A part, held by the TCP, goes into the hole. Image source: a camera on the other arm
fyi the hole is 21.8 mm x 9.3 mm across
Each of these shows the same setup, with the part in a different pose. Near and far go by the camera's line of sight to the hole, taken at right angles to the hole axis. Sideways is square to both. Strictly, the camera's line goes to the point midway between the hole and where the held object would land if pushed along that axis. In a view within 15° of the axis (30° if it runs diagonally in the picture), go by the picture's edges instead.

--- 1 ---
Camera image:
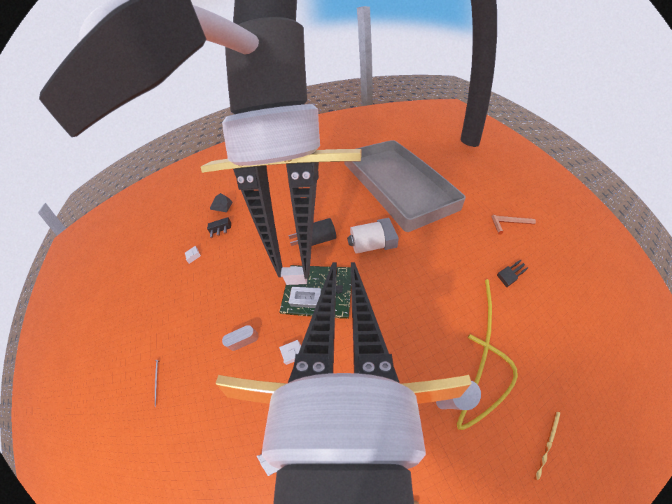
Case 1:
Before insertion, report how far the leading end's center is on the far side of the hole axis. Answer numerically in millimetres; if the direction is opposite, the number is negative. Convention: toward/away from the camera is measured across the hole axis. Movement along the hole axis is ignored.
2
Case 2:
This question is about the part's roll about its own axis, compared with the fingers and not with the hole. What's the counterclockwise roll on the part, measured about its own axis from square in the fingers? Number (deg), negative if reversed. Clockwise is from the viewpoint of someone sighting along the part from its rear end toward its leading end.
6
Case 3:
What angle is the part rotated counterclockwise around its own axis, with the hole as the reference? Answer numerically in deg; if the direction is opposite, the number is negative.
6
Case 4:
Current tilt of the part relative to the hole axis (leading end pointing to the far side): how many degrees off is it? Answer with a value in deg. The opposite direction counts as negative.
1
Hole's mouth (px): (304, 295)
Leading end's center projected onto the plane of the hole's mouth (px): (302, 294)

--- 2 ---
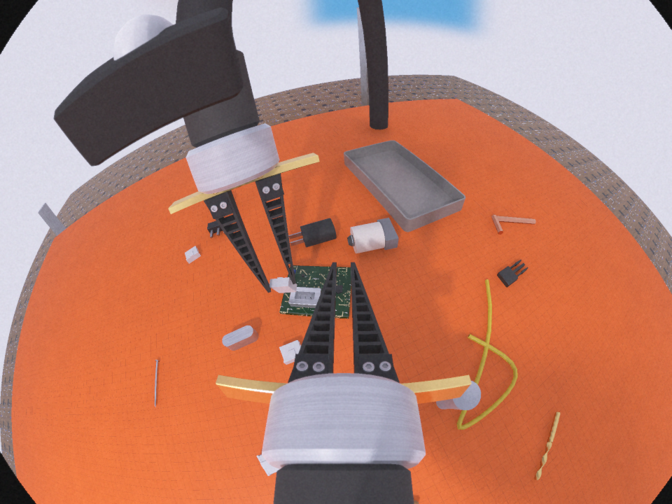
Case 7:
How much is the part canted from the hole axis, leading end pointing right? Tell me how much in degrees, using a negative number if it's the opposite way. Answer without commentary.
18
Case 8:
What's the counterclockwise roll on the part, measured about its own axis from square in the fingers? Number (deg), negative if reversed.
-24
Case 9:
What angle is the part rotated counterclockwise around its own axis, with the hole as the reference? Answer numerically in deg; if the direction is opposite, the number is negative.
1
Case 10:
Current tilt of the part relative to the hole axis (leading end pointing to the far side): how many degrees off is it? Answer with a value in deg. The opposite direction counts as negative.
0
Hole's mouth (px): (304, 295)
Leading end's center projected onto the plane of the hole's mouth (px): (291, 296)

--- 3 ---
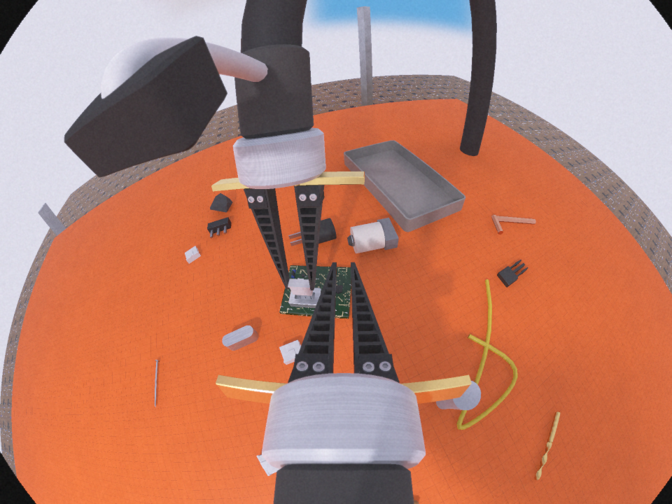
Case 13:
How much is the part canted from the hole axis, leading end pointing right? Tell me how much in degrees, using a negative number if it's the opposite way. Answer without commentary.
0
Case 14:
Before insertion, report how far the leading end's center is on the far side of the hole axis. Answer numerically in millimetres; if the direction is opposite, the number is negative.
0
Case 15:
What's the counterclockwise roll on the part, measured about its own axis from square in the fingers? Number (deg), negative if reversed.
0
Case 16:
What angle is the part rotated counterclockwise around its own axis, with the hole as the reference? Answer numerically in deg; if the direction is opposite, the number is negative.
0
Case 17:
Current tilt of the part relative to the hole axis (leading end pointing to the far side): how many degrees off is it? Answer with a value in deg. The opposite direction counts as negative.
0
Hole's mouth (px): (304, 295)
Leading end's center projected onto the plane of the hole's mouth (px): (304, 295)

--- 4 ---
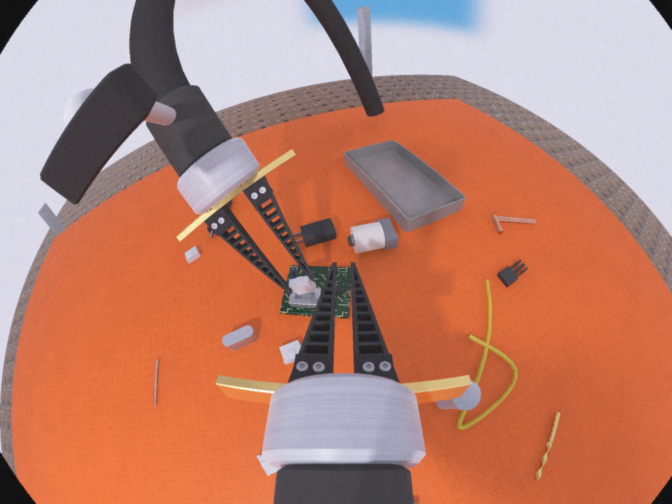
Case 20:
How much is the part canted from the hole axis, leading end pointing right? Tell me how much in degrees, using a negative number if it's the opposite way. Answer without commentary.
17
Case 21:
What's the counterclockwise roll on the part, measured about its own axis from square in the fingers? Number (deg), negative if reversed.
-24
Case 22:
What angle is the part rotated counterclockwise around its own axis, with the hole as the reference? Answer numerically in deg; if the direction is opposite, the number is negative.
5
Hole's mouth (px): (304, 295)
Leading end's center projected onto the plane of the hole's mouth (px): (309, 295)

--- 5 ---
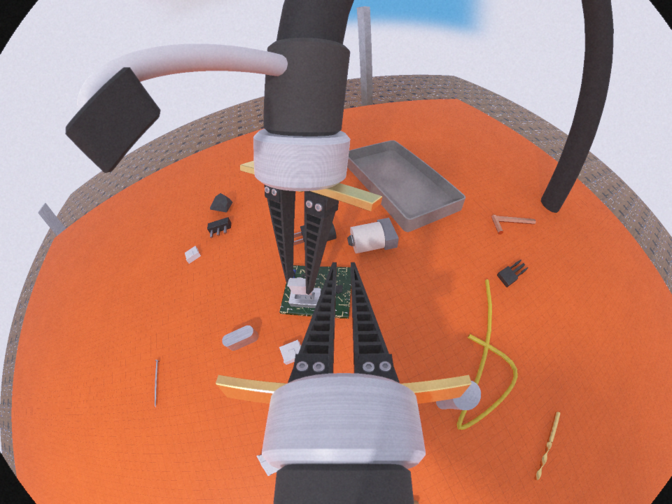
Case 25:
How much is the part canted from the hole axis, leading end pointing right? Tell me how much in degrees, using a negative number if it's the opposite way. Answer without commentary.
0
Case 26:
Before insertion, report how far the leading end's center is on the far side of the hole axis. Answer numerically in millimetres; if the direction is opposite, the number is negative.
0
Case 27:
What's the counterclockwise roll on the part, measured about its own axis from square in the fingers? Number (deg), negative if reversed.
26
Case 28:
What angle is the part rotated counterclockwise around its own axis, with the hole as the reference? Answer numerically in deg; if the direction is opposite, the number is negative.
0
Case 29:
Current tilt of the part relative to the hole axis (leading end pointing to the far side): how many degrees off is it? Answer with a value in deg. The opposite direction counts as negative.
0
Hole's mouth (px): (304, 295)
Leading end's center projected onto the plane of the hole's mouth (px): (304, 295)
